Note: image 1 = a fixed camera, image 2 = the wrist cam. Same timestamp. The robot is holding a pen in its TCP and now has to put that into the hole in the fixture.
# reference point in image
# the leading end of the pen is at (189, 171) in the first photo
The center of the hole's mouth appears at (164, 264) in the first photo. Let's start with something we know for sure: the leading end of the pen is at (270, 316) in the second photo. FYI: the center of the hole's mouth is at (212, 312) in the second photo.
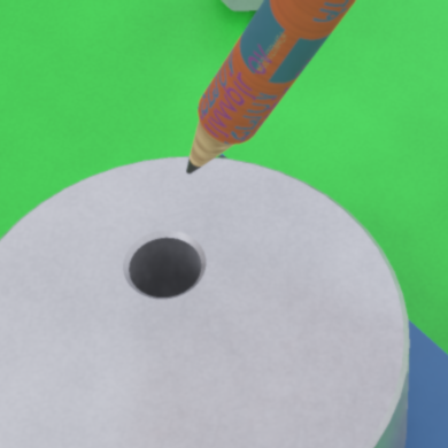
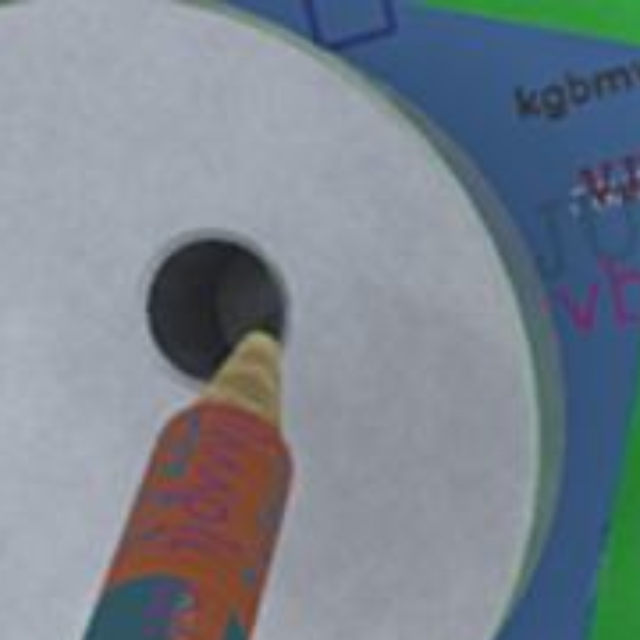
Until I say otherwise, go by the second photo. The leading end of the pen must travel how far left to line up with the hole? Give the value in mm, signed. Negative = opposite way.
8.6
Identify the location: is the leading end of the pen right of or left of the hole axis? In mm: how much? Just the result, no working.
right, 8.6 mm
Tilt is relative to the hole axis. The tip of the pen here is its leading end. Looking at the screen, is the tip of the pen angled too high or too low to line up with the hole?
Too high
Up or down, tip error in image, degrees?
Up 24.8°
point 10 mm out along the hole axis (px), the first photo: (157, 229)
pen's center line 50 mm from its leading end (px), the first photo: (289, 28)
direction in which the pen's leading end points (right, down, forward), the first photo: [-0.37, 0.29, 0.88]
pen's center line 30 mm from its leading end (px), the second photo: (204, 525)
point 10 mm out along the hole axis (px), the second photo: (181, 314)
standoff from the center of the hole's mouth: 16.0 mm
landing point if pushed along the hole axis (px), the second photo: (312, 312)
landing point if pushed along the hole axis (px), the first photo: (198, 230)
